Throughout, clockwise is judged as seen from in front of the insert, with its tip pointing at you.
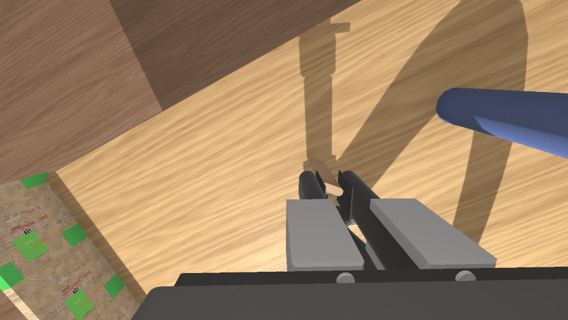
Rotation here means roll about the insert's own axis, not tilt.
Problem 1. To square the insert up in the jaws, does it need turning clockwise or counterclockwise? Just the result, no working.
clockwise
